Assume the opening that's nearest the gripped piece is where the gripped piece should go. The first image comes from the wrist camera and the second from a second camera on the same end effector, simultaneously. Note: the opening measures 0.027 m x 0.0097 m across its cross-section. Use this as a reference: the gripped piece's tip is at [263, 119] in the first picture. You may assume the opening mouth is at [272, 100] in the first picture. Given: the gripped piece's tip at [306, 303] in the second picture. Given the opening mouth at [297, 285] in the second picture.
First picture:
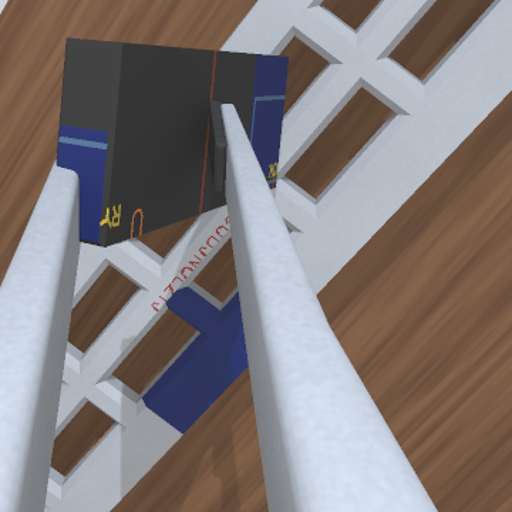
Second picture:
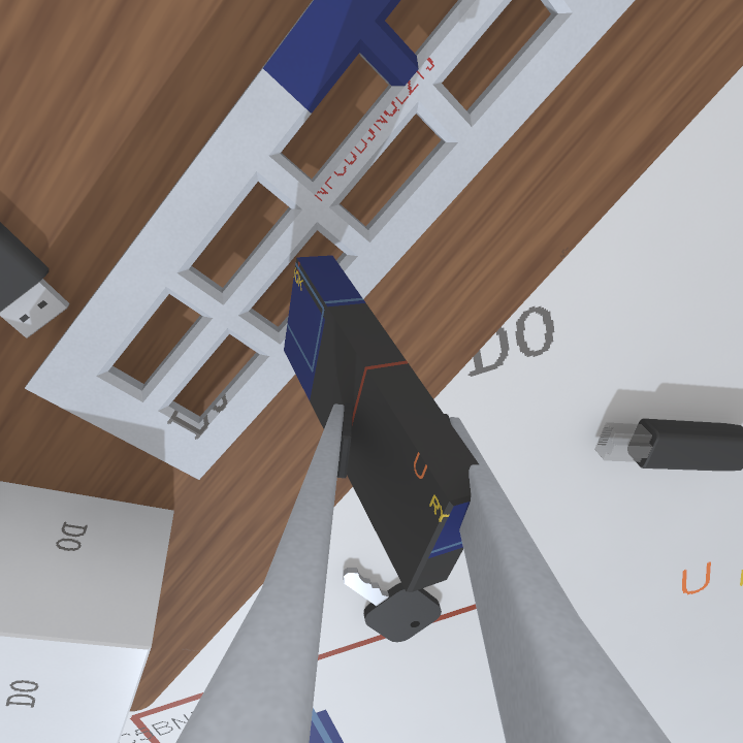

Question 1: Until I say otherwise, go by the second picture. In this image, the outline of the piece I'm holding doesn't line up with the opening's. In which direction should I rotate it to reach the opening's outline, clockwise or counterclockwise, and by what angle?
Clockwise, 35°.
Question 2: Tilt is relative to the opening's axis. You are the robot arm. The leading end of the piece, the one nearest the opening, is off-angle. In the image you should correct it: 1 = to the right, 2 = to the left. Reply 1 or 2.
1
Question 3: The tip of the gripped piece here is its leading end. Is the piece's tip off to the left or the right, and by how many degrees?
The left, 13°
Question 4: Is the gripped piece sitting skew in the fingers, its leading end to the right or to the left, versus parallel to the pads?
left
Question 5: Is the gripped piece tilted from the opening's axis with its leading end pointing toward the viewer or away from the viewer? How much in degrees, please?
toward, 17°
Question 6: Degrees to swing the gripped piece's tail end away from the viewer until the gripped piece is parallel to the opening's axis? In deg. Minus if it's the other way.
-17
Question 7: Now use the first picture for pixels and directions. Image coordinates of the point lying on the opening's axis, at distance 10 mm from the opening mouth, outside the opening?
[269, 114]
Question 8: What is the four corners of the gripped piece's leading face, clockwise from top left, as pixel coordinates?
[252, 56], [286, 59], [274, 183], [240, 178]
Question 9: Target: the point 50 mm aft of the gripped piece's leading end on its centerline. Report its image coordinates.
[144, 134]
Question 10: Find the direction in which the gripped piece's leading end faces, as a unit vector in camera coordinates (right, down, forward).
[0.46, -0.02, 0.89]
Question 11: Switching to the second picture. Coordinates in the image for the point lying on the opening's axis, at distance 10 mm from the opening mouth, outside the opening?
[300, 301]
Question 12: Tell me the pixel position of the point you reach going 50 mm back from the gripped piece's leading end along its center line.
[403, 468]
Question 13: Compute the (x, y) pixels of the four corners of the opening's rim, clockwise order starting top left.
[317, 232], [347, 257], [278, 335], [248, 314]
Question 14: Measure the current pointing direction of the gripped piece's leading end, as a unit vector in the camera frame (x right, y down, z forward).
[-0.42, -0.66, 0.63]
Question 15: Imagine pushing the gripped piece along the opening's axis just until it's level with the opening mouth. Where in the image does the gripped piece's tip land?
[302, 284]
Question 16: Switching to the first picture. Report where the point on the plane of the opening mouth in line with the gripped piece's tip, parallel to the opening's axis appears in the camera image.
[267, 102]
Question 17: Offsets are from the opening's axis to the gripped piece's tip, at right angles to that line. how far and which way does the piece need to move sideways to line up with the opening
1.0 mm right
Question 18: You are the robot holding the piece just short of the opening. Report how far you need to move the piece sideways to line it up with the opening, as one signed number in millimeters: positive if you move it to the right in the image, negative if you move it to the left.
+1.0 mm
